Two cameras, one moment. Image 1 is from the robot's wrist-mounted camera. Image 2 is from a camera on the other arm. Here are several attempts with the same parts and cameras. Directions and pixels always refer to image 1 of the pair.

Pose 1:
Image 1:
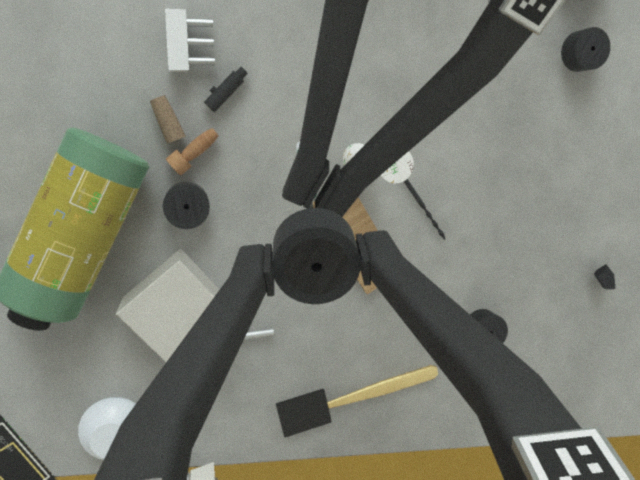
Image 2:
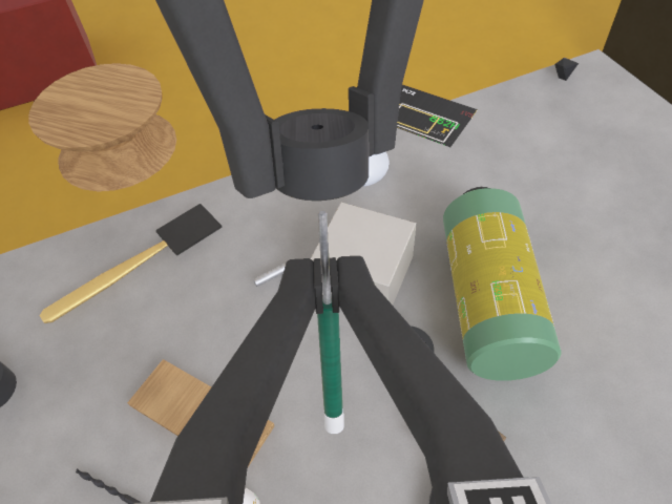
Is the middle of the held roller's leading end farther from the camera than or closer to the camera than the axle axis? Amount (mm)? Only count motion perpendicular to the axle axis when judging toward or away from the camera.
0 mm
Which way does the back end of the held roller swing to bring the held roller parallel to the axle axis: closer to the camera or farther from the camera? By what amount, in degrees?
0.0°
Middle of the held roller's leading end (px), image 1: (314, 244)
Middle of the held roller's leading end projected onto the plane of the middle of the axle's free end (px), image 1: (312, 229)
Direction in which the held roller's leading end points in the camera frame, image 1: [-0.06, -0.45, 0.89]

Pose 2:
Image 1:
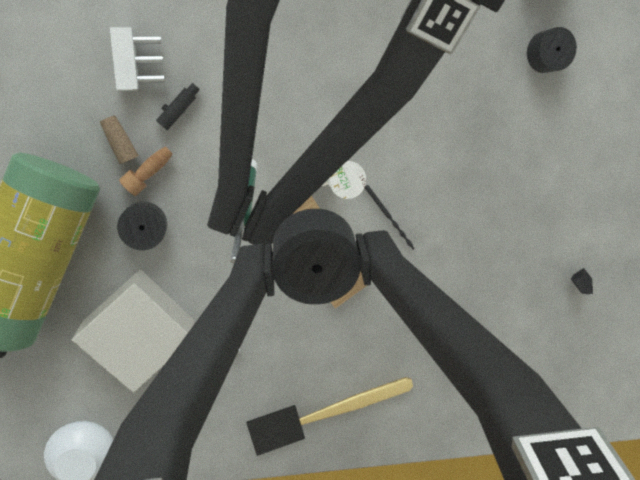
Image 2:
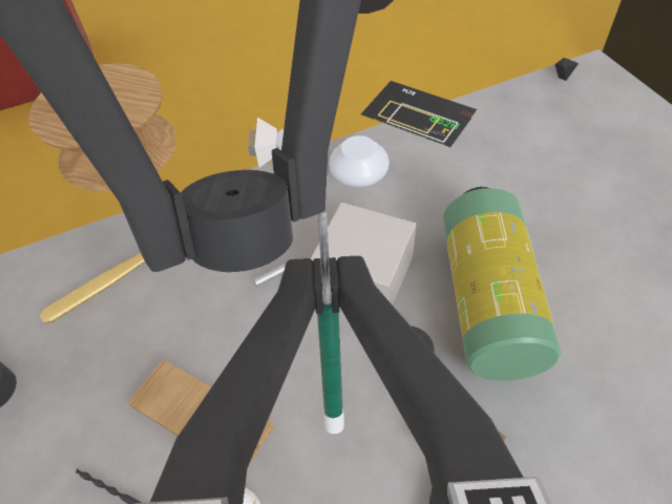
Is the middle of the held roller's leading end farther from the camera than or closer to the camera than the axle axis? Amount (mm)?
10 mm closer
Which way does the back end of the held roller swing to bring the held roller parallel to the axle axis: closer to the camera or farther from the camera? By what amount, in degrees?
2.5° closer
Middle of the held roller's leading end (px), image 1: (314, 244)
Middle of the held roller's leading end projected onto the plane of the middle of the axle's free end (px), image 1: (313, 241)
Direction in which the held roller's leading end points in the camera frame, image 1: [-0.07, -0.49, 0.87]
